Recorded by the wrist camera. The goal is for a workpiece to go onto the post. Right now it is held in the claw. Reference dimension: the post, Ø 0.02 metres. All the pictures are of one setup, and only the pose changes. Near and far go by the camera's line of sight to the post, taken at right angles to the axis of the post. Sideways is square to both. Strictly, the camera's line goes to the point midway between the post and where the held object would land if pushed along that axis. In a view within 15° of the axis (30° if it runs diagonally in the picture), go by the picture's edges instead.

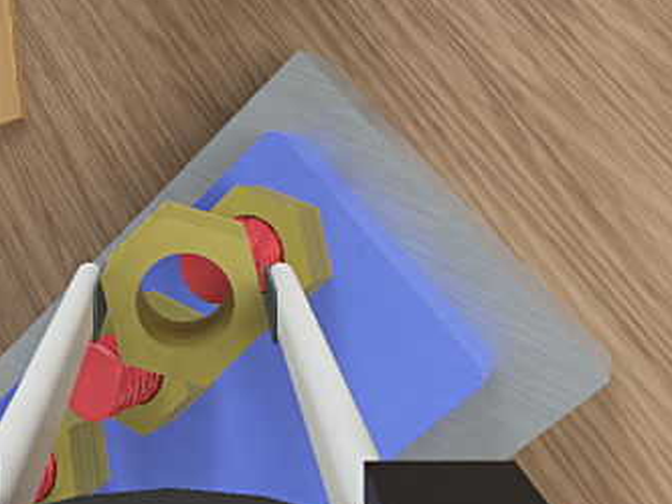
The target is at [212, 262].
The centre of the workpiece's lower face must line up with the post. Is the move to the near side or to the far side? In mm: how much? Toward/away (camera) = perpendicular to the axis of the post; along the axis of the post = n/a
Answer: Near side, 2.7 mm
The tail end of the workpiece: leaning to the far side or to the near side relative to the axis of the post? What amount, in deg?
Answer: Near side, 27°
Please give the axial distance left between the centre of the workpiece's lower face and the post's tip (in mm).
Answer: 9.4 mm

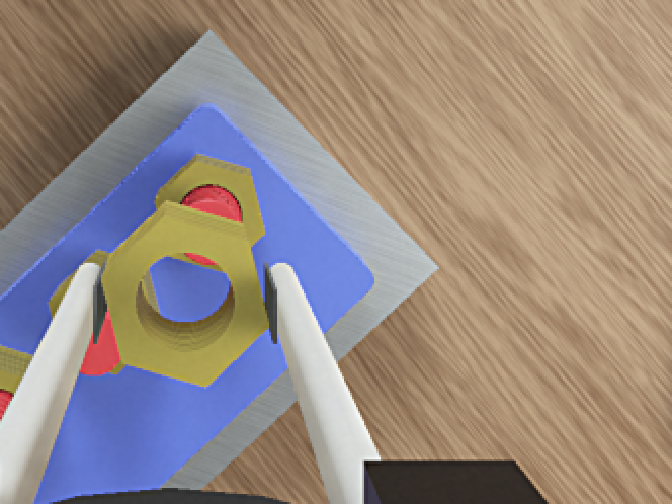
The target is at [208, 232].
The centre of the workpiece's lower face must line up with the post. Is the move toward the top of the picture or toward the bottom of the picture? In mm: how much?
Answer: Down, 1.2 mm
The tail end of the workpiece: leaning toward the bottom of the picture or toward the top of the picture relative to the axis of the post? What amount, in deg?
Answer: 0°
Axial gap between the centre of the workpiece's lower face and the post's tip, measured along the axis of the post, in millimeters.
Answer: Can't tell exactly from nearly end-on: about 36 to 60 mm. A look from the side would settle it.

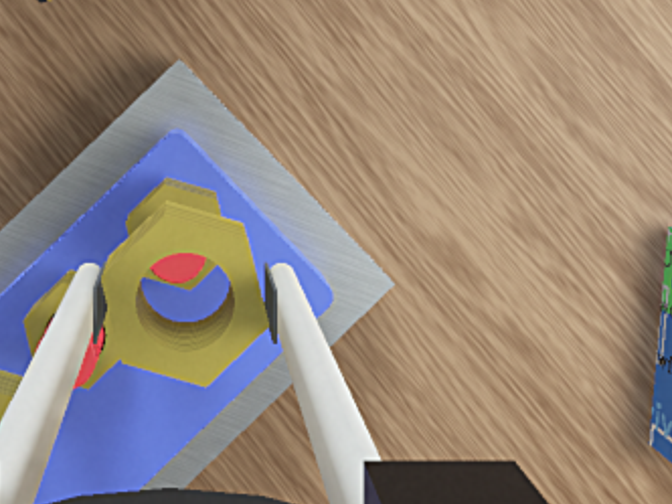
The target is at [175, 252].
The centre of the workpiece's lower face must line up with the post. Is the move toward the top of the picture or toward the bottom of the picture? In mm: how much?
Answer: Down, 9.4 mm
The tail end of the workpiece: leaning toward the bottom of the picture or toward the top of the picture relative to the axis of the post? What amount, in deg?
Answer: Down, 1°
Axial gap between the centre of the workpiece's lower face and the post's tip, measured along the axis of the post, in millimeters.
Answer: Can't tell exactly from nearly end-on: about 50 to 75 mm. A look from the side would settle it.

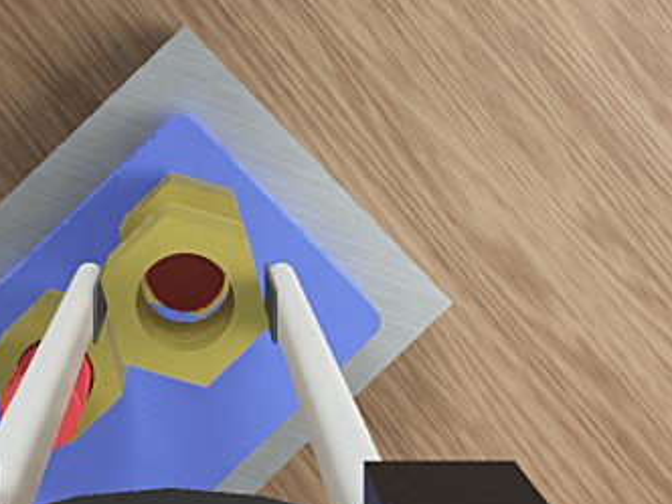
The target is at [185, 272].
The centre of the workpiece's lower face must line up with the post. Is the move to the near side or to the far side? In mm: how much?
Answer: 0.0 mm
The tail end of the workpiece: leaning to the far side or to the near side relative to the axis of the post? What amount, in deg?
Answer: 0°
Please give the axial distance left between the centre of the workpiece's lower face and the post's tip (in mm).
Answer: 4.0 mm

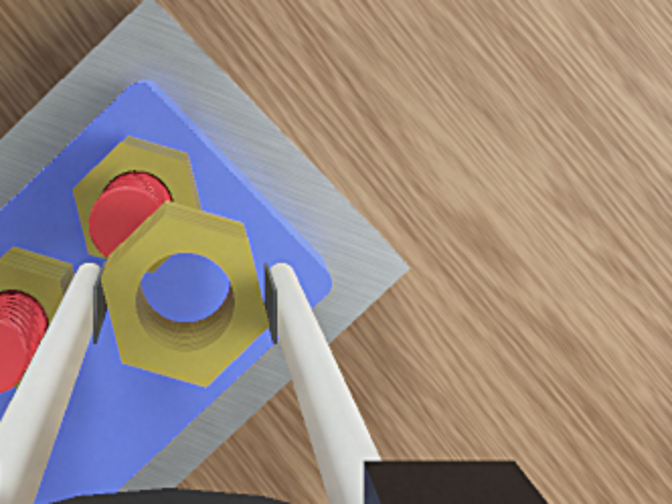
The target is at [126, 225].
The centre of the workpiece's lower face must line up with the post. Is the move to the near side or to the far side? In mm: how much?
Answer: Near side, 3.5 mm
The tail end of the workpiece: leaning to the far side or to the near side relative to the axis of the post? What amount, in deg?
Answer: Near side, 1°
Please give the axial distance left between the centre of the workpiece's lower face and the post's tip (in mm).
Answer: 11.6 mm

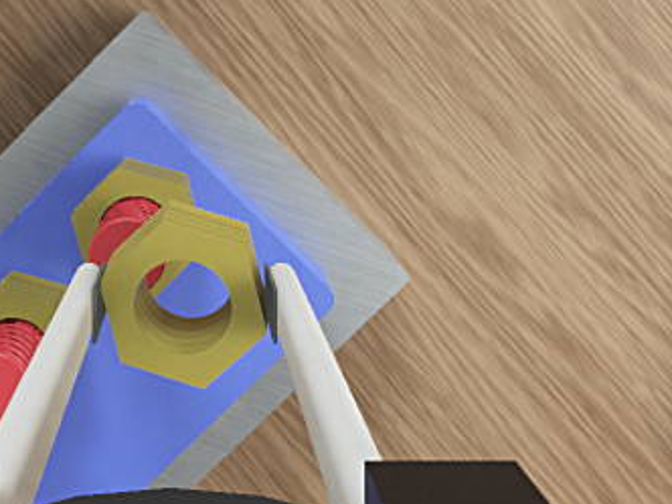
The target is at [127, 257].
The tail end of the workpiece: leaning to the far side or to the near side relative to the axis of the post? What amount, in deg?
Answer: Far side, 4°
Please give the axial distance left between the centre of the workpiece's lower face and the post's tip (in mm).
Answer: 9.7 mm

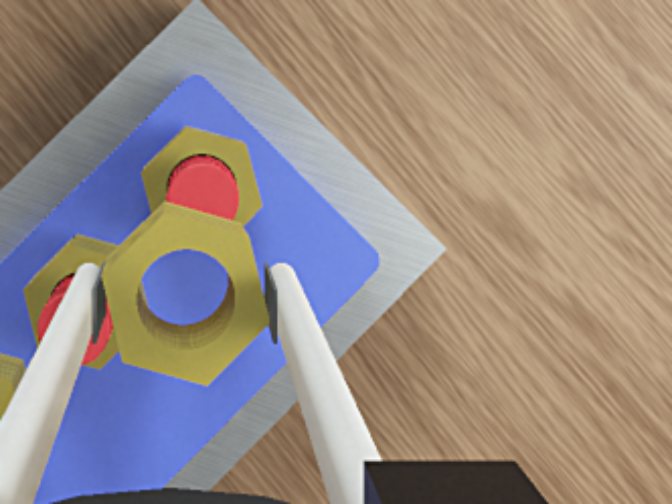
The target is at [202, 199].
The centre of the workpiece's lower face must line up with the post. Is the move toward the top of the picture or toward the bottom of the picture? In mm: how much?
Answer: Up, 14.6 mm
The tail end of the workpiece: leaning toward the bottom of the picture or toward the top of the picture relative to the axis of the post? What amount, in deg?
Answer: 0°
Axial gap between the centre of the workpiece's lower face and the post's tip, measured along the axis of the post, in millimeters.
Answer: Can't tell exactly from nearly end-on: about 15 to 37 mm. A look from the side would settle it.

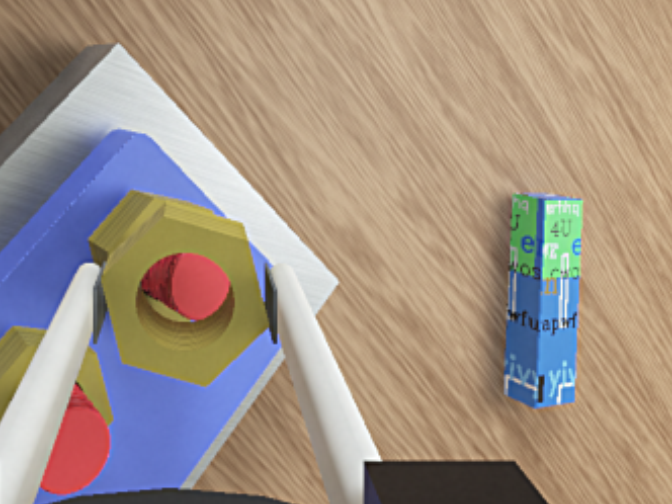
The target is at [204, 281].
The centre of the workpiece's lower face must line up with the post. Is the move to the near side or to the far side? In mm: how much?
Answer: Far side, 10.0 mm
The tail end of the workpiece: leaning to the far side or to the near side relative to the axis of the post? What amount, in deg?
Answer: Near side, 22°
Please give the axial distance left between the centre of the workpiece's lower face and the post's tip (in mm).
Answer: 8.1 mm
